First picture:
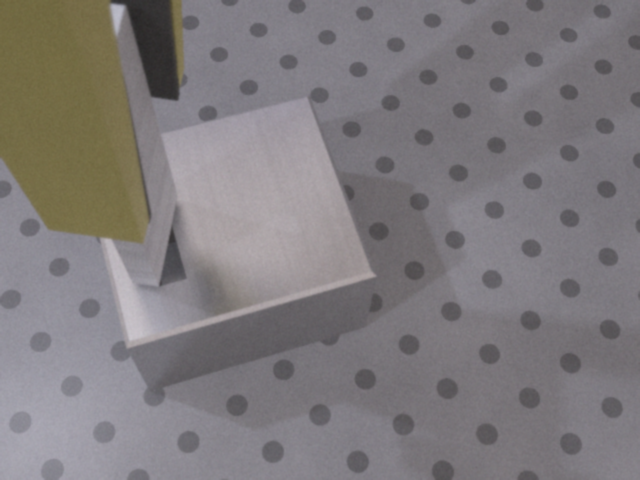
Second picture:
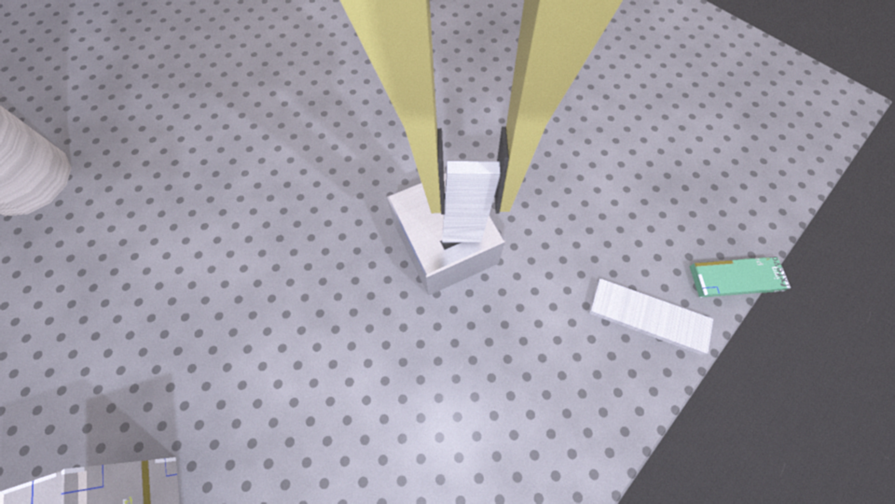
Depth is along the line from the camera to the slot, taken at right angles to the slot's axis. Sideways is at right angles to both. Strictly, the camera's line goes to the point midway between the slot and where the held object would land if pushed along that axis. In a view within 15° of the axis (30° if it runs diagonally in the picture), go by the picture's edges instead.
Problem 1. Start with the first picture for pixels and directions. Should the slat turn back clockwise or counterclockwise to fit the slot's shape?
counterclockwise
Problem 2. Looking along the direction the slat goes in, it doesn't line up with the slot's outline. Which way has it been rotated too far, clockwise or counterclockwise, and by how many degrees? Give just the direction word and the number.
clockwise 25
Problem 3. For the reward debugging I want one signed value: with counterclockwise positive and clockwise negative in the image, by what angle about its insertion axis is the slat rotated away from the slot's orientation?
-25°
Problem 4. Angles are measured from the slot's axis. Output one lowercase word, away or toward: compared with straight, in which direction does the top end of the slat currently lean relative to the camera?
toward
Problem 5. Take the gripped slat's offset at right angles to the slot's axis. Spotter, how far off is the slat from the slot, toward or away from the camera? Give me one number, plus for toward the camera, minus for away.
+0.6 mm
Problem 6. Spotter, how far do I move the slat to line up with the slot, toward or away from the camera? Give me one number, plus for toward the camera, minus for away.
-0.6 mm
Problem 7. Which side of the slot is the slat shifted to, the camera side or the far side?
The camera side, 0.6 mm.
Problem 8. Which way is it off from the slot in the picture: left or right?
Left
